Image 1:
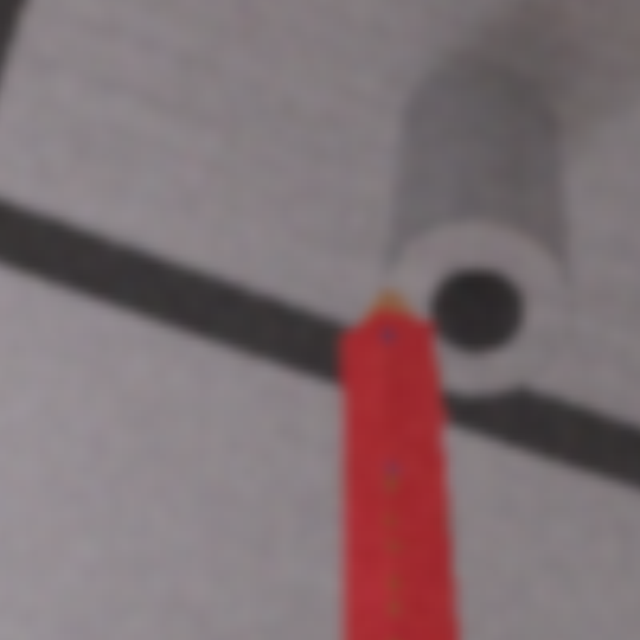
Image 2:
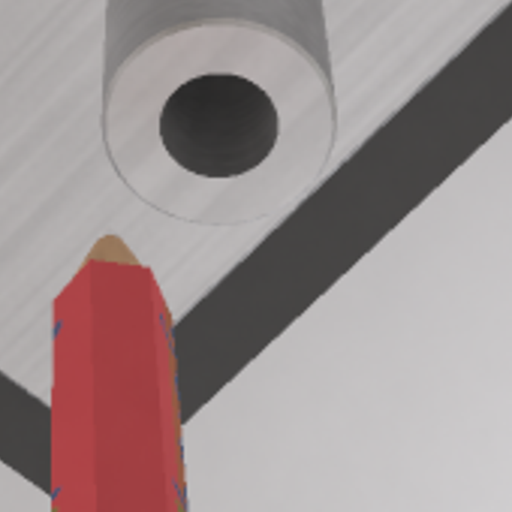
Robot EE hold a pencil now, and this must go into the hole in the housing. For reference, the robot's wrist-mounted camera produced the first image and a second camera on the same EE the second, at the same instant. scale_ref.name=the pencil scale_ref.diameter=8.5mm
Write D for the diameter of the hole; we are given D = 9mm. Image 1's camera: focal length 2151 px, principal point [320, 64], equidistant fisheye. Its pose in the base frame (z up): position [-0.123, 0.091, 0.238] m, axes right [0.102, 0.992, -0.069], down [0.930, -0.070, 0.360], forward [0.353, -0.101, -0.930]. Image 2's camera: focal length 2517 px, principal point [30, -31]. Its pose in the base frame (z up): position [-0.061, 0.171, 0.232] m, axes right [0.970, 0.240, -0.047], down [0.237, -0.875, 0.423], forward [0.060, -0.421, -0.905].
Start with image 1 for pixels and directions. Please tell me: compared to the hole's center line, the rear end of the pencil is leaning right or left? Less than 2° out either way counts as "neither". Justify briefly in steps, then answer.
Leading end at [388, 286]
30 mm back along its center line: [396, 475]
If it were straight, that would be at [372, 468]
The difference has a component of 23.8 px right
At about 13.42 px/mm, that's 23.8 / 13.42 = 1.8 mm
Its rear end leans asin(1.8 / 30) = 3° that way, so its leading end points left
Answer: right
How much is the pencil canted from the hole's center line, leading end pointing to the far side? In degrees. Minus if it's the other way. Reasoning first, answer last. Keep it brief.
If it were straight, the pencil would be seen about 27° from end-on
It's seen about 28° from end-on
Its rear end leans 28 - 27 = 1° to the far side, so its leading end points to the near side
Answer: -1
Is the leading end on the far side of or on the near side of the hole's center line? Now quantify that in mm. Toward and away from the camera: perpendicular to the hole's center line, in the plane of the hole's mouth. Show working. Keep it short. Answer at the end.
Image 1: leading end at [388, 286], hole at [477, 311]
Image 2: leading end at [109, 232], hole at [219, 126]
Let g be the gap along the axis, d the offset away from image 1's camera, and s the offset to the right in image 1
s ≈ -7.9 mm
In image 1 it looks -2.1 mm out along the axis: 0.46 g + 0.88 d + 0.04 s = -2.1
In image 2 it looks -8.4 mm across the axis (right is positive): 0.91 d + 0.42 s = -8.4
Solving: g = 6.8 mm, d = -5.6 mm
Answer: near side, 5.6 mm
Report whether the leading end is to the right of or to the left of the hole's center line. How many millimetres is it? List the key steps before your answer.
Leading end at [388, 286], hole at [477, 311]
Gap along the axis ≈ 6.8 mm
Pushed straight in, it lands at [391, 252]
Its miss has a component of 87.9 px left
Scale that way ≈ 11.08 px/mm
Offset = 87.9 / 11.08 = 7.9 mm
Answer: left, 7.9 mm
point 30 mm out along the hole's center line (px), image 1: [475, 488]
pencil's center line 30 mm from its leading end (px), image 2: [118, 458]
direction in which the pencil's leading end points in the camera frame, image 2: [0.01, -0.38, 0.93]
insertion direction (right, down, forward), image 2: [0.05, -0.42, 0.90]
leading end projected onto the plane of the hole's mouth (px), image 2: [110, 186]
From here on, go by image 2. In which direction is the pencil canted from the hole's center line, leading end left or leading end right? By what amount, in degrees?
left, 2°
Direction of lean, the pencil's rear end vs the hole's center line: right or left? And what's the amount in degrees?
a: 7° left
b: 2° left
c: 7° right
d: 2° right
d
